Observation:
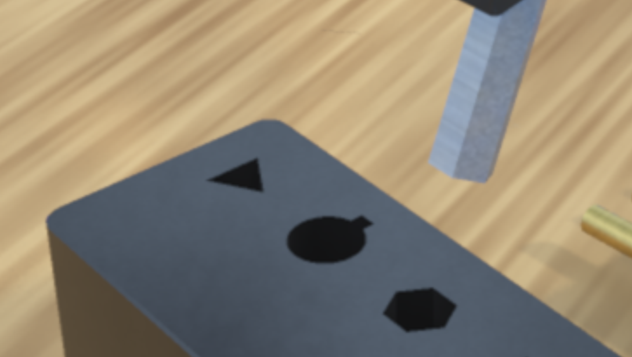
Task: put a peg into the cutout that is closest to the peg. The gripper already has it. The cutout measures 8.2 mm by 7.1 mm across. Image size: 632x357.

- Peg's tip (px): (460, 168)
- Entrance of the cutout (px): (419, 309)
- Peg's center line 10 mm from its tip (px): (487, 79)
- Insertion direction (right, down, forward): [0.04, 0.86, 0.51]
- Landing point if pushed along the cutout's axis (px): (460, 295)

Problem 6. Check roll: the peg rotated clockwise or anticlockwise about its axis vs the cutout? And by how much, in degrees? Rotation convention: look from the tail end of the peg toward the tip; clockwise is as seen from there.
3° anticlockwise

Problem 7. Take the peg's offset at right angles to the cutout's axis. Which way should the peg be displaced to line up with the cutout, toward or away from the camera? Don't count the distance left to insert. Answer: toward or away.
toward

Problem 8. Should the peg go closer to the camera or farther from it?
Closer

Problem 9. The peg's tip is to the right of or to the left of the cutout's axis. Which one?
Right

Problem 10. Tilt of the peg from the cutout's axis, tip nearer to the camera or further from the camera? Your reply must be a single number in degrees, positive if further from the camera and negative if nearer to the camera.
-13
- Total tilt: 21°
